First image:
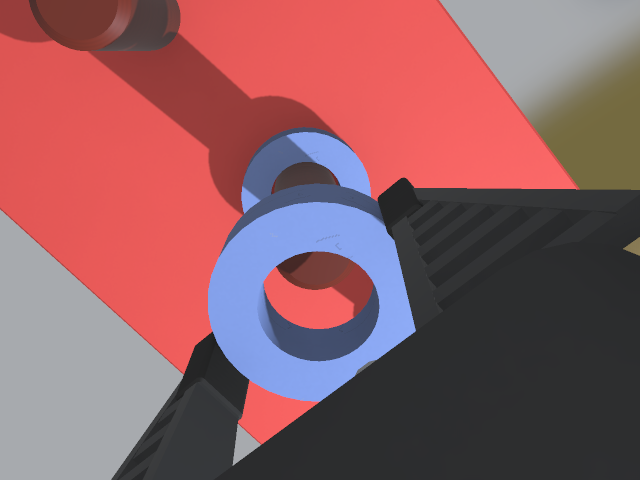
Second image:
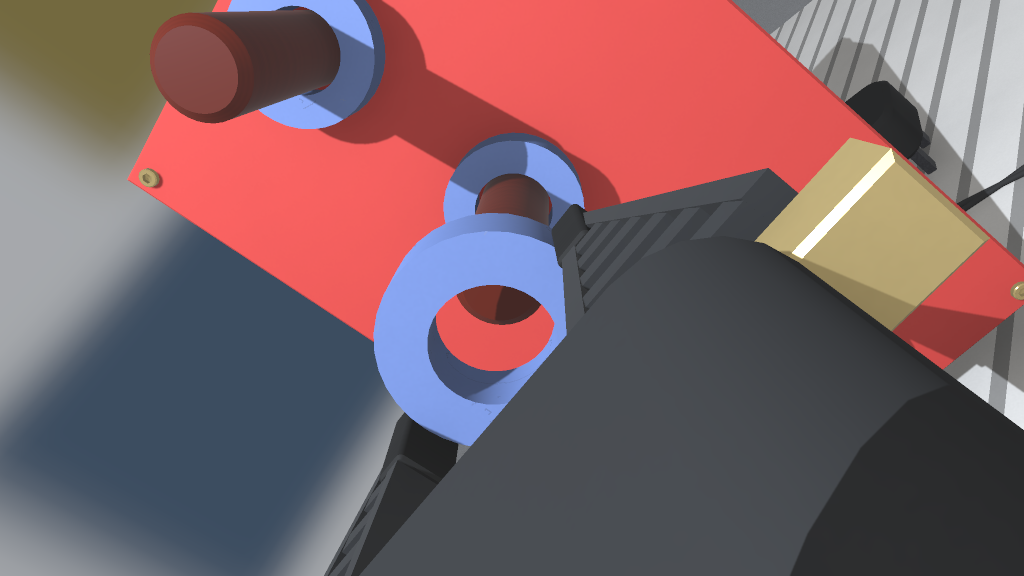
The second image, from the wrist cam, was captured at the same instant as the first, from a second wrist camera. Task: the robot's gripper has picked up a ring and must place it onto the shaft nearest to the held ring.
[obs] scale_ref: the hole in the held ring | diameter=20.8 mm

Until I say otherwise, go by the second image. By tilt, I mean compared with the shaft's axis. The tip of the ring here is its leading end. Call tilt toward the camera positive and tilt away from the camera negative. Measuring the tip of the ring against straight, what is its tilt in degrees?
-4°

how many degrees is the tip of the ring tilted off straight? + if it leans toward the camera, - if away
-4°

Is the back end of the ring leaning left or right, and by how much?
Right, 2°

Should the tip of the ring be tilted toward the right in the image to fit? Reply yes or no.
yes

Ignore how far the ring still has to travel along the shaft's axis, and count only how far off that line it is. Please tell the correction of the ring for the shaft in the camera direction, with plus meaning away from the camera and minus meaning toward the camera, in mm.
+0.6 mm

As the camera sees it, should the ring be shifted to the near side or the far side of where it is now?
the far side

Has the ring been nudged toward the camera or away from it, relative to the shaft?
Toward it
